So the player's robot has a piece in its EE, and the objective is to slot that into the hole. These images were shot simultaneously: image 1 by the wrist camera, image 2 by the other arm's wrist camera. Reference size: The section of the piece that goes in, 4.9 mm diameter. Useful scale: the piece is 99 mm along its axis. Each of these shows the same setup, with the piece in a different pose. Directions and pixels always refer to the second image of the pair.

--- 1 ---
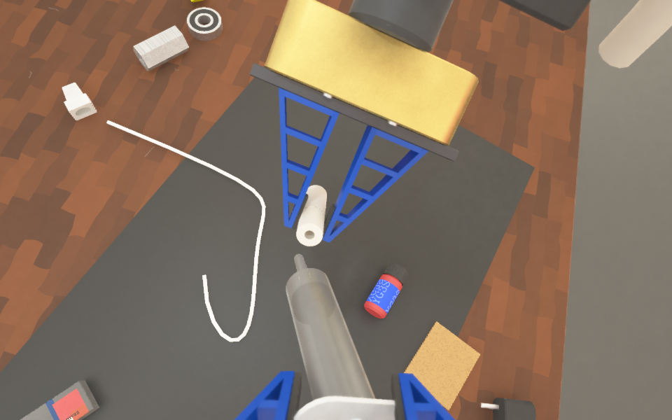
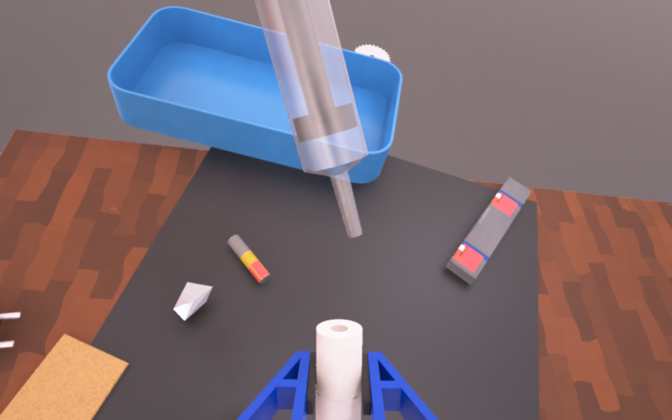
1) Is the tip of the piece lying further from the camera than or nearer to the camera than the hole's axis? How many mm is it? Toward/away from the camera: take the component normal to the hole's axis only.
nearer, 3.6 mm
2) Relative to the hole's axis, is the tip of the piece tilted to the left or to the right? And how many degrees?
right, 15°
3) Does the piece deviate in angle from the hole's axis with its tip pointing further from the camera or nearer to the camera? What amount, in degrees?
further, 5°
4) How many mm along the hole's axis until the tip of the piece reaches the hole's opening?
28.2 mm

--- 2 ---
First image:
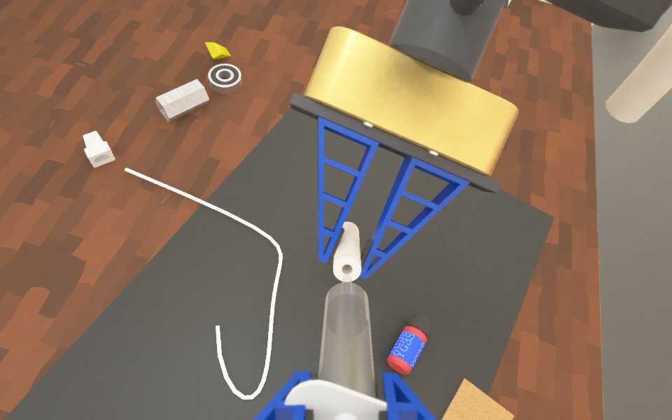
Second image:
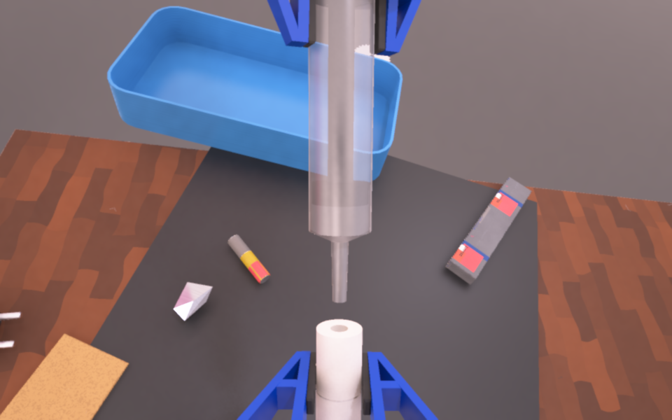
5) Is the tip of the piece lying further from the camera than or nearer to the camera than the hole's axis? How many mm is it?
0.0 mm
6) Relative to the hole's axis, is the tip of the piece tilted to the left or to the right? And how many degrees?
0°
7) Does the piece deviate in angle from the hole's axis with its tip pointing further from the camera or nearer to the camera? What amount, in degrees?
0°
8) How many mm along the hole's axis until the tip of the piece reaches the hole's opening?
8.4 mm

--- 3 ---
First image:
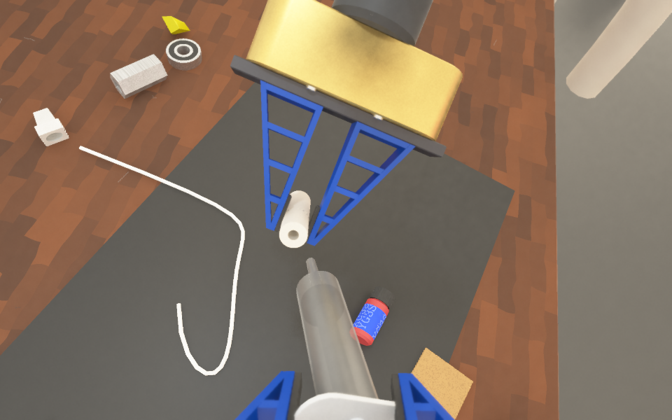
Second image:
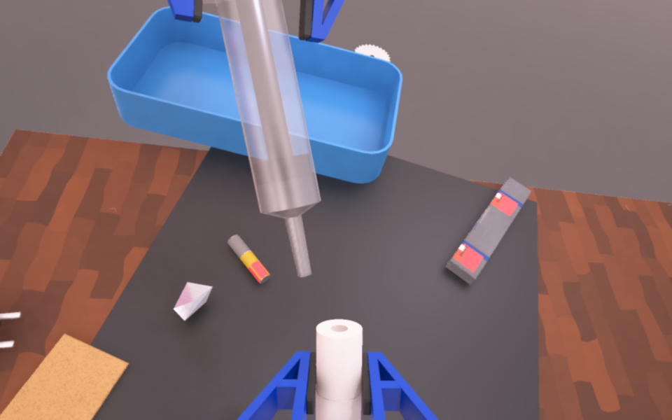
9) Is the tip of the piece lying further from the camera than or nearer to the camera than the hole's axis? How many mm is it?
further, 2.7 mm
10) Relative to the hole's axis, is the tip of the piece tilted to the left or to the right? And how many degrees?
right, 11°
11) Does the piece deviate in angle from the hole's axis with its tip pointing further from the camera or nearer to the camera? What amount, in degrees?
nearer, 2°
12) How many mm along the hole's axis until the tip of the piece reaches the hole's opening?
15.1 mm

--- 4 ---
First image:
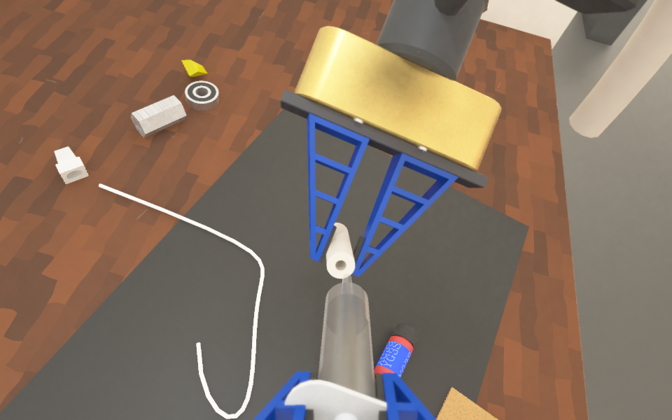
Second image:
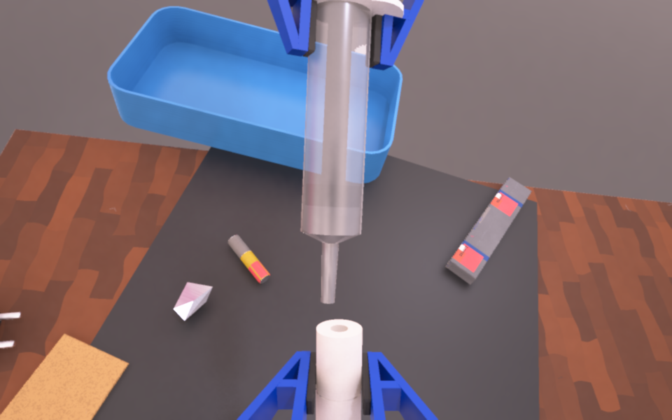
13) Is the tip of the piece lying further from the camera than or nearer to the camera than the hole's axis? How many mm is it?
further, 1.9 mm
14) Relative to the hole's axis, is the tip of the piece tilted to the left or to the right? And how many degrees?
left, 2°
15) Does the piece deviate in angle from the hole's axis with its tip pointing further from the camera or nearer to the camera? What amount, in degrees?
nearer, 5°
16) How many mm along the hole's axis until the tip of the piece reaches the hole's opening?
7.3 mm
